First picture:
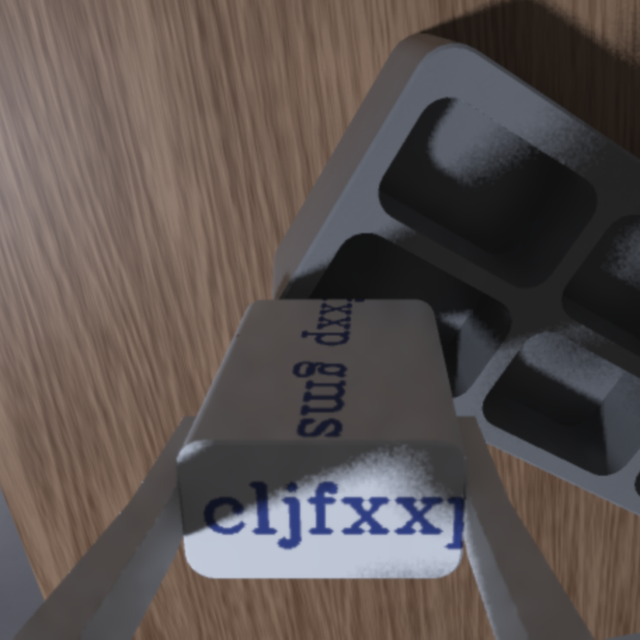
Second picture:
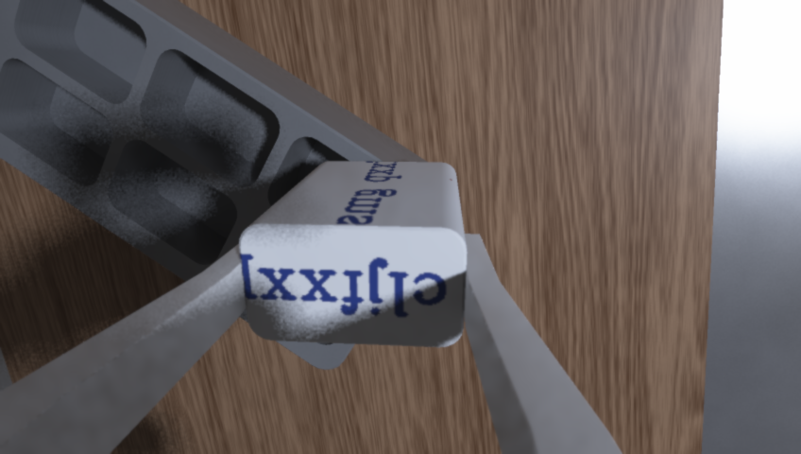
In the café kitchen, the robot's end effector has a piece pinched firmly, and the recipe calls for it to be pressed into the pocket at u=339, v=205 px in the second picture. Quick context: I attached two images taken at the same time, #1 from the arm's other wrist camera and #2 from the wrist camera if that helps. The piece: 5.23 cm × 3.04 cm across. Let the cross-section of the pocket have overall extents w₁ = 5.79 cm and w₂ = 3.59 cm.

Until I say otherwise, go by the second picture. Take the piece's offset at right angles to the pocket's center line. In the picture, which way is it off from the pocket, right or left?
right

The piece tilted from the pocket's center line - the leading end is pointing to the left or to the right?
left

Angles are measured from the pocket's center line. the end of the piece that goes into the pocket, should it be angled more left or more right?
right

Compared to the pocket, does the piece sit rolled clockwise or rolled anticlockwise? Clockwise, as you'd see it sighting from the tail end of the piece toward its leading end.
anticlockwise

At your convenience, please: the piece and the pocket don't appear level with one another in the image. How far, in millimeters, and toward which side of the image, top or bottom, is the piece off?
Toward the top, 4 mm

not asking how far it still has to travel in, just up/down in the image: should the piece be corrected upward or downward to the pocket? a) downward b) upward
a

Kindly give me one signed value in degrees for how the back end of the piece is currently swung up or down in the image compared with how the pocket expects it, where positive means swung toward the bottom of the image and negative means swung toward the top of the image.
+3.2°
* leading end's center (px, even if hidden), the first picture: (340, 349)
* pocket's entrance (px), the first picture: (408, 320)
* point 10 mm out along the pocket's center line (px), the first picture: (414, 335)
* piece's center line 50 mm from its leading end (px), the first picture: (329, 445)
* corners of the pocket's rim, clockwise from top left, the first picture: (355, 221), (523, 314), (456, 407), (290, 327)
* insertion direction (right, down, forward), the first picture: [-0.12, -0.38, 0.92]
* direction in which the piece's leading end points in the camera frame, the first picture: [0.00, -0.34, 0.94]
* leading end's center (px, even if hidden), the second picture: (385, 201)
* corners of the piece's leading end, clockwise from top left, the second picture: (316, 162), (455, 163), (452, 239), (321, 236)
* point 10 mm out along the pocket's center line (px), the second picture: (331, 211)
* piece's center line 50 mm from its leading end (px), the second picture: (366, 250)
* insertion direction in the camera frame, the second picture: [0.20, -0.25, 0.95]
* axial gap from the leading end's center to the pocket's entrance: 7 mm
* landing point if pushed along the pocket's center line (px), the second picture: (389, 197)
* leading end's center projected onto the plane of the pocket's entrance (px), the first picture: (338, 338)
